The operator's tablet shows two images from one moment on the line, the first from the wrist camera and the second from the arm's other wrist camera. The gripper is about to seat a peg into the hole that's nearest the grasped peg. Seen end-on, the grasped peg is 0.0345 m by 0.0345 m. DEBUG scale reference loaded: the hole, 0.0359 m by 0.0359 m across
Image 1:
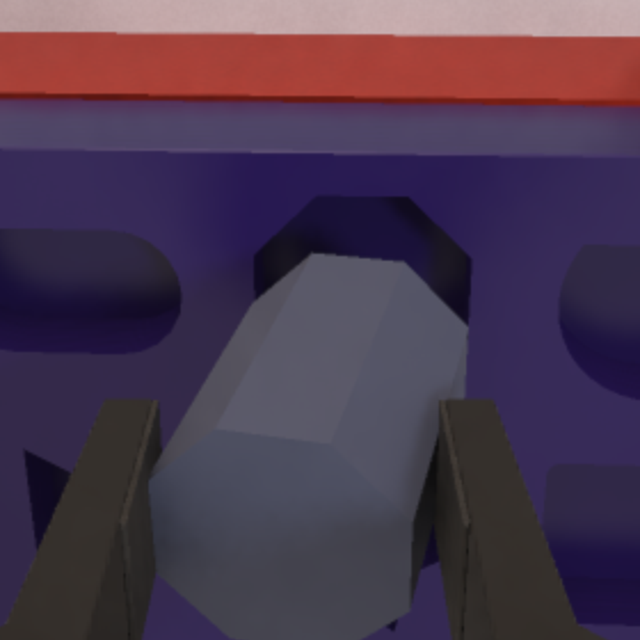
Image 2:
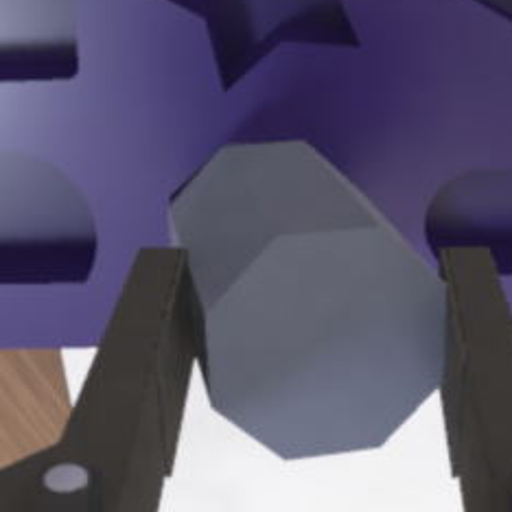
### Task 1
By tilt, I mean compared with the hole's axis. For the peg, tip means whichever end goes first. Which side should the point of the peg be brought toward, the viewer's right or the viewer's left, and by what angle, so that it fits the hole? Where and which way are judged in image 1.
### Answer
The viewer's left, 10°
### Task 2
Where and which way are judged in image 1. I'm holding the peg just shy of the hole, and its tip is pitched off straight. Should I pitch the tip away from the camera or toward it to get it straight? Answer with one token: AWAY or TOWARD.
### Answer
AWAY
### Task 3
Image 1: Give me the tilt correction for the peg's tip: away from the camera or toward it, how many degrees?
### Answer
Away from the camera, 6°
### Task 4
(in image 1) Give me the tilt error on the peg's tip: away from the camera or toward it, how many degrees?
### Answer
Toward the camera, 6°
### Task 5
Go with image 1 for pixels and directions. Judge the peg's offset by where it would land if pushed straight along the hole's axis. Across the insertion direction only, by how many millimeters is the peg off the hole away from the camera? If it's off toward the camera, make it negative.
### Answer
+4 mm
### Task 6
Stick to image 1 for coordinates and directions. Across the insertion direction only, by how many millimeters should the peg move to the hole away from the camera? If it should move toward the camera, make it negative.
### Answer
-4 mm
